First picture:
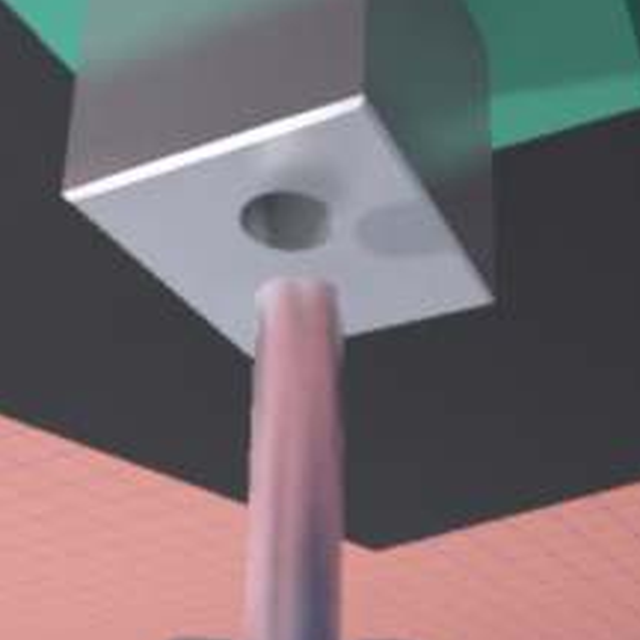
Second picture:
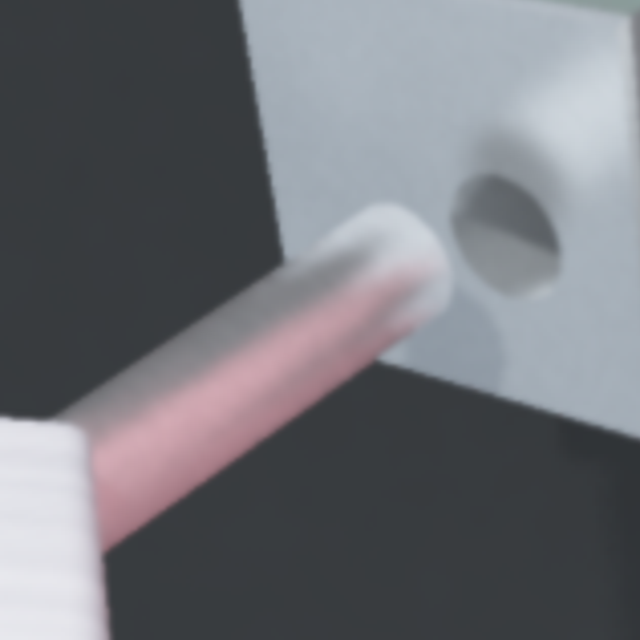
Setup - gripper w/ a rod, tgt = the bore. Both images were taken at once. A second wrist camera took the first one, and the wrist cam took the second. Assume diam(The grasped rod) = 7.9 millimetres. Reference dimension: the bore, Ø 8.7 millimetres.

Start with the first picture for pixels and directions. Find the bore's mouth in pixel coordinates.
(288, 222)
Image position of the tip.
(300, 299)
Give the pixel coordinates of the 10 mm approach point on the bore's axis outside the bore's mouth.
(283, 322)
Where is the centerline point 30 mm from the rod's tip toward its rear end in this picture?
(293, 624)
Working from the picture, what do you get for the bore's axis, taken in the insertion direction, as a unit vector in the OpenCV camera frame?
[0.01, -0.96, 0.30]
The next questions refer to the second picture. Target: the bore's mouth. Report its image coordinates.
(505, 237)
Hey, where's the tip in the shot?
(402, 262)
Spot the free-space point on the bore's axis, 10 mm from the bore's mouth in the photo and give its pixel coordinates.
(402, 310)
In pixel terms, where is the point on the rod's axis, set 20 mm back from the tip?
(178, 415)
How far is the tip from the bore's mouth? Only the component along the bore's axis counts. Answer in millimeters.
6 mm
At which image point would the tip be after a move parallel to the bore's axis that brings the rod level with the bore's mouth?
(461, 221)
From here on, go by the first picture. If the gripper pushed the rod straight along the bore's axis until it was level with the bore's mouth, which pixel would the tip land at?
(302, 244)
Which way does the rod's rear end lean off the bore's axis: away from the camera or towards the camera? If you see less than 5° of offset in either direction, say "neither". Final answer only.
neither
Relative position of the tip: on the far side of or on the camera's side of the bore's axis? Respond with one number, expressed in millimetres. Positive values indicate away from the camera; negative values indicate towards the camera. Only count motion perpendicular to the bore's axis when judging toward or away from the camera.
3
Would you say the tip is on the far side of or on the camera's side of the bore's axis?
far side
